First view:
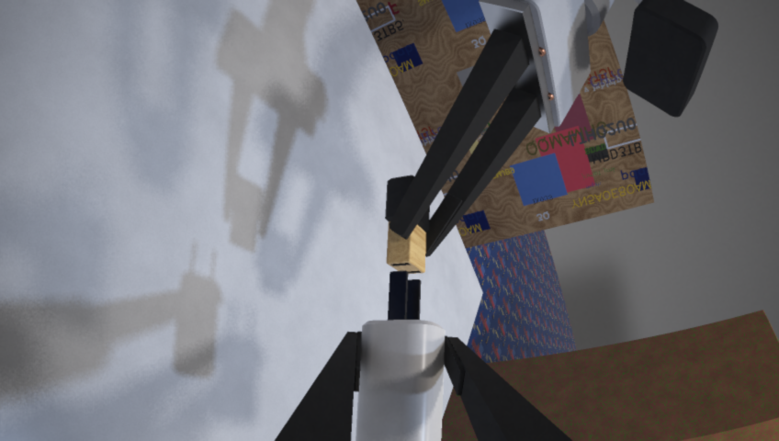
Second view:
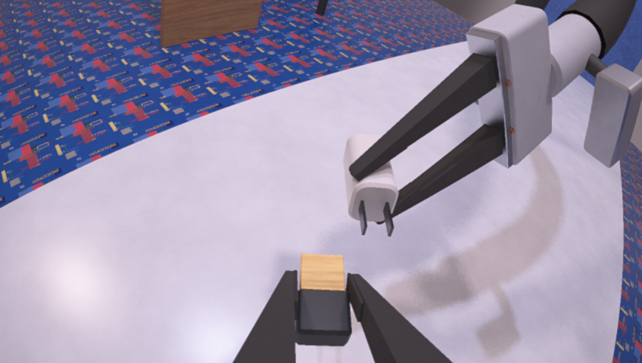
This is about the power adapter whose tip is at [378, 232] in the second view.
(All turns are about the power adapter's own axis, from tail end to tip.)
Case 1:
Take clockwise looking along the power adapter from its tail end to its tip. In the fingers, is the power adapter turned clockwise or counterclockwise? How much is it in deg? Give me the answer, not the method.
29 degrees counterclockwise

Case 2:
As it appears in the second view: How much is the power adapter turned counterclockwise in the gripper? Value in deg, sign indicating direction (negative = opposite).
-29

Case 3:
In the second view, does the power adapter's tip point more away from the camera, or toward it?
toward
